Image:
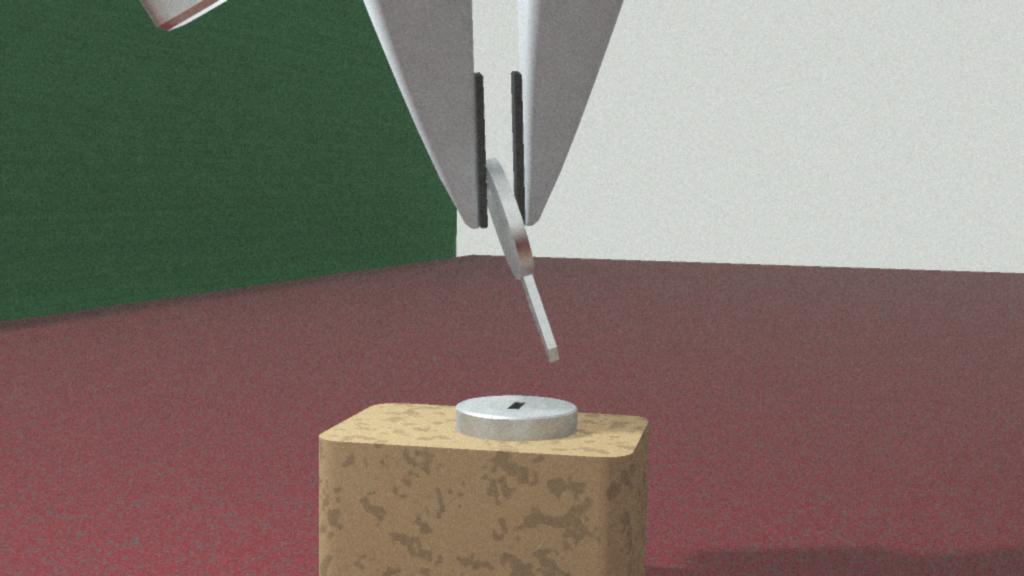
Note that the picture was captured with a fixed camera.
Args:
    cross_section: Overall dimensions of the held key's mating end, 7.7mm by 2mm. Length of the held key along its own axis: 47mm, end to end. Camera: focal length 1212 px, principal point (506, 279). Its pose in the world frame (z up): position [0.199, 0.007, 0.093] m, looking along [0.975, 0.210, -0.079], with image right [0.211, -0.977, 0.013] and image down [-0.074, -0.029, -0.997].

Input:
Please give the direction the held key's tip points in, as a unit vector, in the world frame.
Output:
[-0.01, -0.34, -0.94]
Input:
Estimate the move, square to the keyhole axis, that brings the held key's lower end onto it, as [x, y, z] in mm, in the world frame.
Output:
[-10.4, 6.3, 0.0]
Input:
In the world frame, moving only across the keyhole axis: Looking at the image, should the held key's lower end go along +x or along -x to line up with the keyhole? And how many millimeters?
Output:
-x, 10.4 mm
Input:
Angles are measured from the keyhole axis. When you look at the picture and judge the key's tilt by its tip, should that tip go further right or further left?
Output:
The tip should go further left.
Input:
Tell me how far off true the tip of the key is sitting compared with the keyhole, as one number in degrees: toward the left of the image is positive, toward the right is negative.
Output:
-19.7°
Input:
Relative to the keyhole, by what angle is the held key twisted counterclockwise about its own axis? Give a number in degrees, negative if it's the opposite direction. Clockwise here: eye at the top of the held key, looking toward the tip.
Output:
19.1
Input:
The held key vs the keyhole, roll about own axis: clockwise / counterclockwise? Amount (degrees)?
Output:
Counterclockwise, 19.1°
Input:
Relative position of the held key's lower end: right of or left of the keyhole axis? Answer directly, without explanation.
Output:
Right
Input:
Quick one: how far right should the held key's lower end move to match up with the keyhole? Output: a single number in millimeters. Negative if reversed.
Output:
-8.1
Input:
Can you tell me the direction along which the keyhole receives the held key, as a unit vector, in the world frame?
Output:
[0.00, 0.00, -1.00]
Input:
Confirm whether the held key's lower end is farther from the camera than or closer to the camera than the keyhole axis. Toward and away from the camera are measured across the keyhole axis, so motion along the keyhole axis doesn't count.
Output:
Farther
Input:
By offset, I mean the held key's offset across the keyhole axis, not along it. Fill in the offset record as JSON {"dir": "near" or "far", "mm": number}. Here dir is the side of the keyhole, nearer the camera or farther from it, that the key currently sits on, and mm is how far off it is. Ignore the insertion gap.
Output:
{"dir": "far", "mm": 9.0}
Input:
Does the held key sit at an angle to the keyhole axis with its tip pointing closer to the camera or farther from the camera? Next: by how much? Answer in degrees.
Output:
Closer, 4.4°
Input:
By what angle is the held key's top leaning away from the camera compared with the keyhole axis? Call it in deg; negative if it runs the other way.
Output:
4.4
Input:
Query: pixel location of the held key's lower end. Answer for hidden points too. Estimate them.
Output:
(554, 360)
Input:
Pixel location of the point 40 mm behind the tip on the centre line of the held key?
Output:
(496, 189)
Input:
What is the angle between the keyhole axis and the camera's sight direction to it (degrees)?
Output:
79.5°
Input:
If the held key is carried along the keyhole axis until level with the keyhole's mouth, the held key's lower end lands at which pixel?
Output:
(553, 399)
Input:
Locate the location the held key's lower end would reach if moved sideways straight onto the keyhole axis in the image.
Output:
(517, 366)
